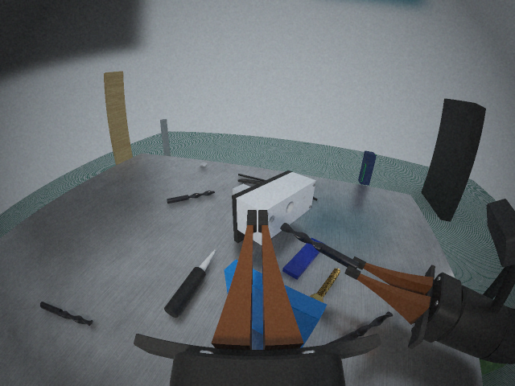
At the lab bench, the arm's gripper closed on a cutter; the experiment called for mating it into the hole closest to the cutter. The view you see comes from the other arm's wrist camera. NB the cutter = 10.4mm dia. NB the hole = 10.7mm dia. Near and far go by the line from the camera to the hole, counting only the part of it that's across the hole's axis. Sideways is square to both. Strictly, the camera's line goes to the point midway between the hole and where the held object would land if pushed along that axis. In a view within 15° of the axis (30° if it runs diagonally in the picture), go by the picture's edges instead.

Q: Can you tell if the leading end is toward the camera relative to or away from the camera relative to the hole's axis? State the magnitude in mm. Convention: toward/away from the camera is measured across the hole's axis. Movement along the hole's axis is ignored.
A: Hard to tell from this view: probably between 3 mm toward and 8 mm away. A closer look or another angle would help.

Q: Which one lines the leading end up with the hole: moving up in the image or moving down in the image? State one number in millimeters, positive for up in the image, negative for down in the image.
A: 1

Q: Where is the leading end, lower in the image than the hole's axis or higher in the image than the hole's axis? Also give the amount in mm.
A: lower, 1 mm

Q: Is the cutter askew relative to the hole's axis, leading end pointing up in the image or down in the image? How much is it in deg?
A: up, 1.5 degrees

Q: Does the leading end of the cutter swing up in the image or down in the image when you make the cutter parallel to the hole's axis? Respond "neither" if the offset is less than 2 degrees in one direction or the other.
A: neither

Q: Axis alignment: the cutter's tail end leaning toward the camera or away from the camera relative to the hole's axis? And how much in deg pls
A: away, 1.5 degrees

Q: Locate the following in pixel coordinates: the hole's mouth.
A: (271, 219)

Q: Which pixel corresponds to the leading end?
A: (282, 225)

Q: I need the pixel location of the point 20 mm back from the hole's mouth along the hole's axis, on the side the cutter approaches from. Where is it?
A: (284, 226)

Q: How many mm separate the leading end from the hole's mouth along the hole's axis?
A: 17 mm

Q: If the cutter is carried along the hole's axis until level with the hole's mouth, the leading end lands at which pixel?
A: (271, 219)
